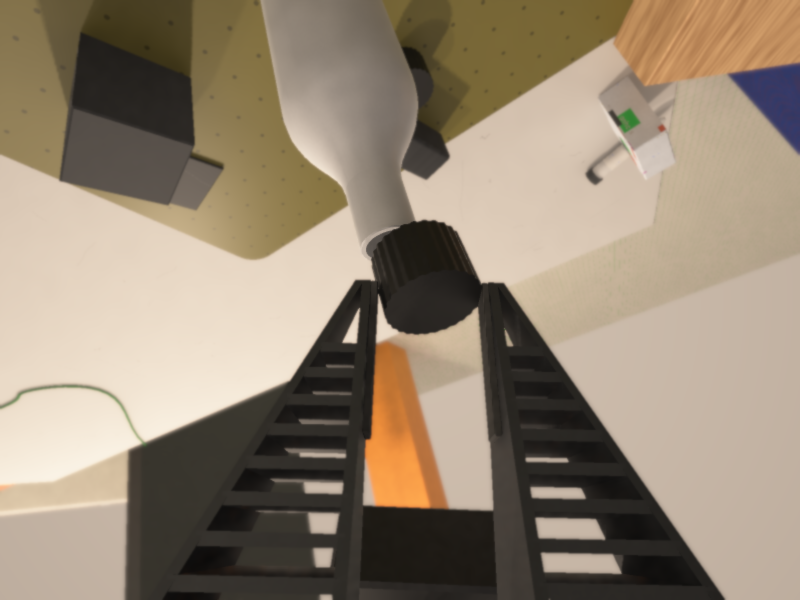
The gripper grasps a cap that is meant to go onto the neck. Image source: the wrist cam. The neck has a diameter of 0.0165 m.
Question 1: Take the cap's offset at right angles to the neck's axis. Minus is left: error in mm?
5.5 mm

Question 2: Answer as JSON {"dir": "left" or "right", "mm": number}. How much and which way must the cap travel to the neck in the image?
{"dir": "left", "mm": 5.5}

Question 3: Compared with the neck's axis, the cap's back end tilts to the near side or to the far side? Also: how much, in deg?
12° to the near side

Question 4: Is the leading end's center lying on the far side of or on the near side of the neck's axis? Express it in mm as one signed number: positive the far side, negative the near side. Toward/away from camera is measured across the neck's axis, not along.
-4.3

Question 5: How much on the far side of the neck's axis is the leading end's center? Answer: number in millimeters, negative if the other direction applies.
-4.3

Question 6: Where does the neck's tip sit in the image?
(391, 245)

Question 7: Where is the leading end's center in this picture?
(416, 255)

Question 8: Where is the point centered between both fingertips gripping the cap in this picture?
(428, 288)

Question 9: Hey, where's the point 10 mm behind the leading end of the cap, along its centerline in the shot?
(427, 286)

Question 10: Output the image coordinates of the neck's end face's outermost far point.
(396, 260)

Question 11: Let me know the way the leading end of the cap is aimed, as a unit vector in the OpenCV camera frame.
[-0.23, -0.76, 0.60]

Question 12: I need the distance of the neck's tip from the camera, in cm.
11.3 cm

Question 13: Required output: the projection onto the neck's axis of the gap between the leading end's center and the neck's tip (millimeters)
7.8

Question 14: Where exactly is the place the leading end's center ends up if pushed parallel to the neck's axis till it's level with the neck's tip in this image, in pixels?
(408, 230)
